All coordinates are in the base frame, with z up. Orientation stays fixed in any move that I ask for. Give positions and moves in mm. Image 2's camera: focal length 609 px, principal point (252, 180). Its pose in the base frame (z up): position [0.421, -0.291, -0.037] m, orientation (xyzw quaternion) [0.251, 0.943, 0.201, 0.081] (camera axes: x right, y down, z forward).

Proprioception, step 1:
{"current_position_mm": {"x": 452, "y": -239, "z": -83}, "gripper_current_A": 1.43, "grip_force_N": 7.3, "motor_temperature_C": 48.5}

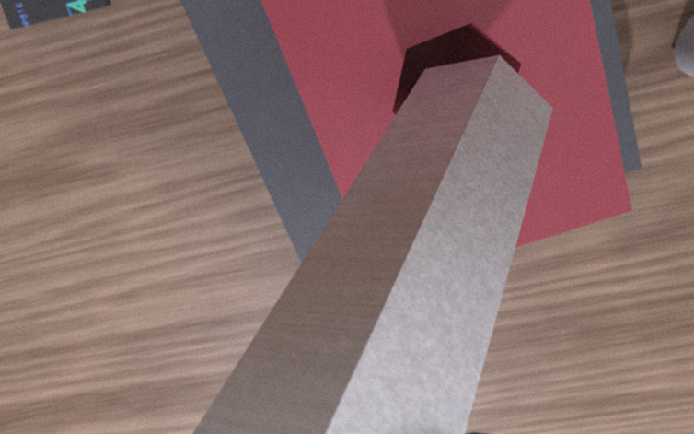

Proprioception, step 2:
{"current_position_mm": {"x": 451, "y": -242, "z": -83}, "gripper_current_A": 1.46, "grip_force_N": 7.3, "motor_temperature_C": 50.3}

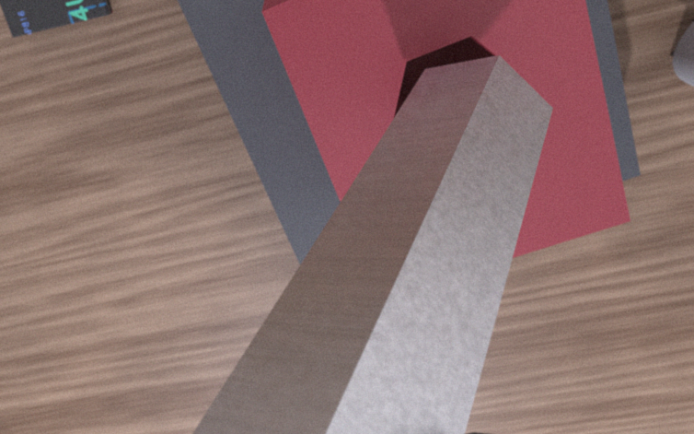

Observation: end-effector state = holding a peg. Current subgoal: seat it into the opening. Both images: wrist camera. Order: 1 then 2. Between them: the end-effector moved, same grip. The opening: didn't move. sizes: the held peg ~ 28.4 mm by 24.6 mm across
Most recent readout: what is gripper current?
1.46 A

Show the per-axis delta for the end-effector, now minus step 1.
{"x": -1, "y": -3, "z": 0}
